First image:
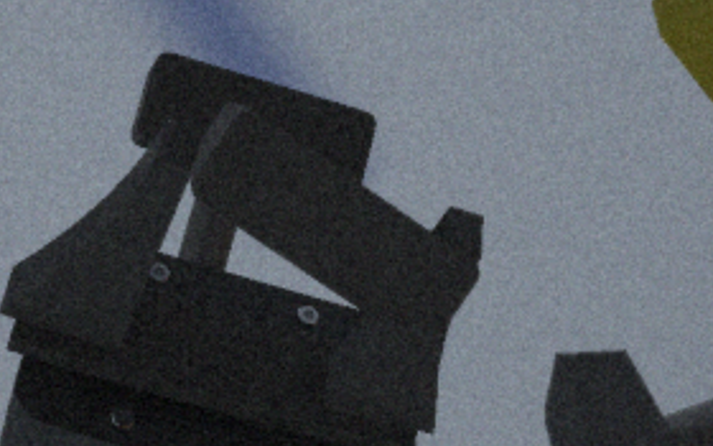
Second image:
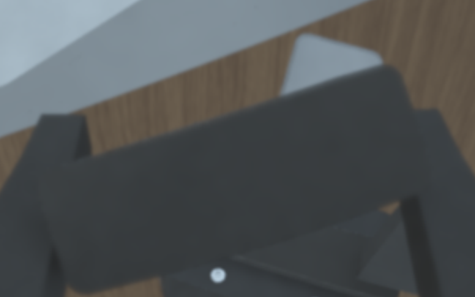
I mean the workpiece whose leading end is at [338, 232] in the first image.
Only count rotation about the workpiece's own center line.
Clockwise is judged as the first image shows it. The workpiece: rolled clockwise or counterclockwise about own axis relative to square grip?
clockwise
